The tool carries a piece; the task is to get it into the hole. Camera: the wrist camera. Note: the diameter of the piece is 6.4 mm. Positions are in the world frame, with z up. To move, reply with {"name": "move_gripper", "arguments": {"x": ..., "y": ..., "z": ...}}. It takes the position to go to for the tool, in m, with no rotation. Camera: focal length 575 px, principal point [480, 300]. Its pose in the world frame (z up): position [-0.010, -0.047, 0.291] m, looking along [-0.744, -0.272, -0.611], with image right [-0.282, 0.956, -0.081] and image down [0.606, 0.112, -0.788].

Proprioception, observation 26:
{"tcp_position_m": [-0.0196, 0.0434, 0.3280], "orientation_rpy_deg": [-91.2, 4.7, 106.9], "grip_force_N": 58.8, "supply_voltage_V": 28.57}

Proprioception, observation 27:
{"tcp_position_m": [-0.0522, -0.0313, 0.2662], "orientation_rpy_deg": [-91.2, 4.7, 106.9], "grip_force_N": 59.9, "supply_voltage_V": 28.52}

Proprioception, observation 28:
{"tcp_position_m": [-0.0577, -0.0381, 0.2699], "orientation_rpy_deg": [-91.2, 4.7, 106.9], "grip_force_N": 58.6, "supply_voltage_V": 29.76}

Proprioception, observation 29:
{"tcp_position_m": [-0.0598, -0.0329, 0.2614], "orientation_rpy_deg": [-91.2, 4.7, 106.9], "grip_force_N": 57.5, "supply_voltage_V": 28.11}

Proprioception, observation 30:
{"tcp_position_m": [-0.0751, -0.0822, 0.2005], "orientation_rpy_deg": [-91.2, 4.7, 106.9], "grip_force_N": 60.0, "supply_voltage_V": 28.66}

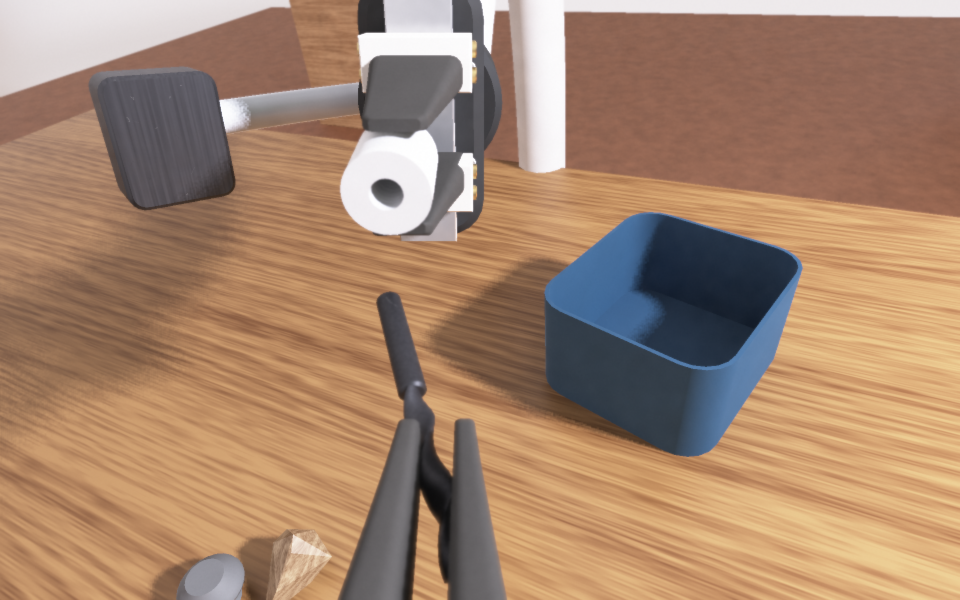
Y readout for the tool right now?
-0.0822

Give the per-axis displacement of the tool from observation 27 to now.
[-0.0229, -0.0509, -0.0657]
